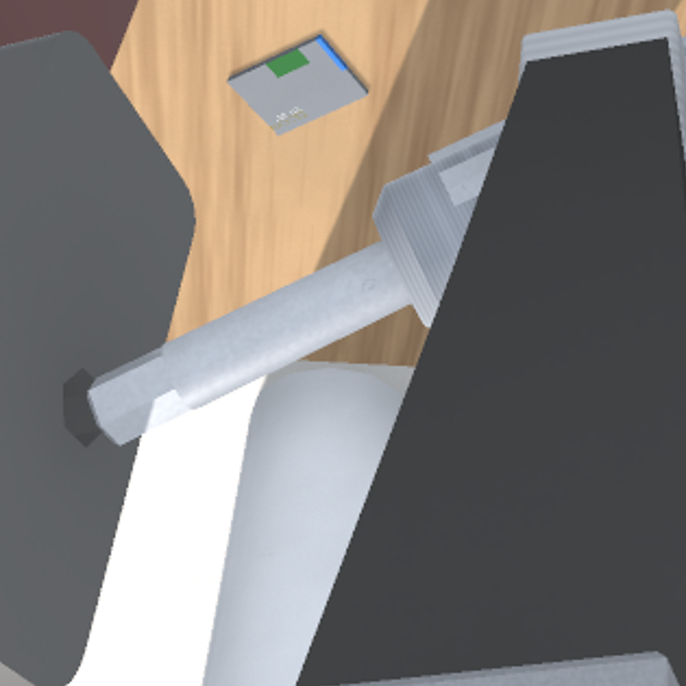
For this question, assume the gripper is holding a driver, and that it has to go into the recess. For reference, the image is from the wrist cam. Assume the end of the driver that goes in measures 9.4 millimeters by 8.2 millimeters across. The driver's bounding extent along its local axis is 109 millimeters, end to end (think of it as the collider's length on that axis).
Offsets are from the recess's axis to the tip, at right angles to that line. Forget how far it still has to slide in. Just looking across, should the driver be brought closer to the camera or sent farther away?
farther away

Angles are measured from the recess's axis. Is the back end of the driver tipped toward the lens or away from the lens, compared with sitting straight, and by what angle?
Away from the lens, 13°

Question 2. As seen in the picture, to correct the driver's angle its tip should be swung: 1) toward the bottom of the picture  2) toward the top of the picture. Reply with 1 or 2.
2

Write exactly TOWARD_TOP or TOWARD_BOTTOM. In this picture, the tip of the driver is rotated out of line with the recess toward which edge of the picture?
TOWARD_BOTTOM

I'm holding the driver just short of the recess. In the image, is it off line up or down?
down
